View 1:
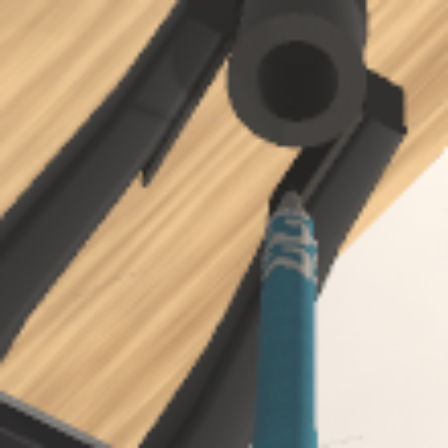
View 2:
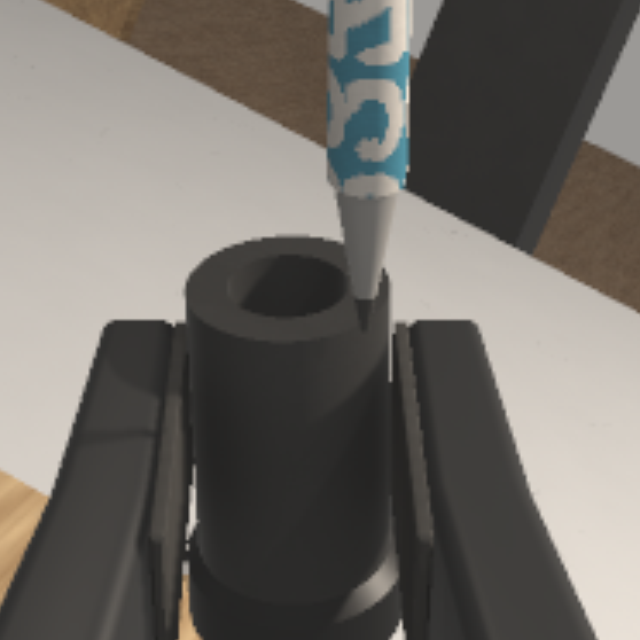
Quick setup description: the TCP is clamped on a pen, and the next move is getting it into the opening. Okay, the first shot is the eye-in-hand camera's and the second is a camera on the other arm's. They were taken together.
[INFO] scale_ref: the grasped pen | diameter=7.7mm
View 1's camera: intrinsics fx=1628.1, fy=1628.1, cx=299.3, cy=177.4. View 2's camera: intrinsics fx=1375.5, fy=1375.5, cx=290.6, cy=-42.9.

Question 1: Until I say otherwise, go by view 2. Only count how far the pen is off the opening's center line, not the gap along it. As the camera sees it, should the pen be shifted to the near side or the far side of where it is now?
the far side

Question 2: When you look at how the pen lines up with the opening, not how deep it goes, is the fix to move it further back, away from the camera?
Yes

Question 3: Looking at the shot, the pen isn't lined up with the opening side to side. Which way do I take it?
Left

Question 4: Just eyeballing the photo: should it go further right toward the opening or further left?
It should go further left.
